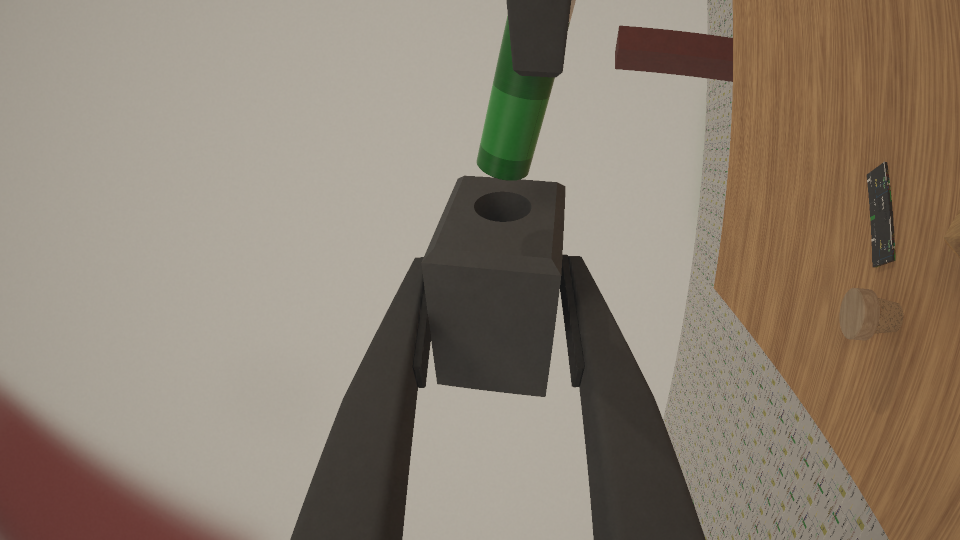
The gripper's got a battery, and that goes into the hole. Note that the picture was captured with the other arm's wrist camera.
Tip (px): (502, 167)
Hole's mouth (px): (502, 206)
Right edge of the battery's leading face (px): (527, 172)
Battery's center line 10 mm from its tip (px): (513, 122)
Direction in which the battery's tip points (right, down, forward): [-0.18, 0.73, 0.66]
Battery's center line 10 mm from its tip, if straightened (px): (502, 120)
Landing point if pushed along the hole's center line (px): (502, 209)
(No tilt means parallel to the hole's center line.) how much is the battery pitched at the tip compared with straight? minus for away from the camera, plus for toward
-3°
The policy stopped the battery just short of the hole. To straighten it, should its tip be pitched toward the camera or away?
Its tip should be pitched toward the camera.
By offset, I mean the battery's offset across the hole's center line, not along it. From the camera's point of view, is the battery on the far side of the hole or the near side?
The near side
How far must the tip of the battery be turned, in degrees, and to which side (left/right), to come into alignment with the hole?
12 degrees, right
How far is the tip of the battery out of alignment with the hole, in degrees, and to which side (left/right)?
12 degrees, left
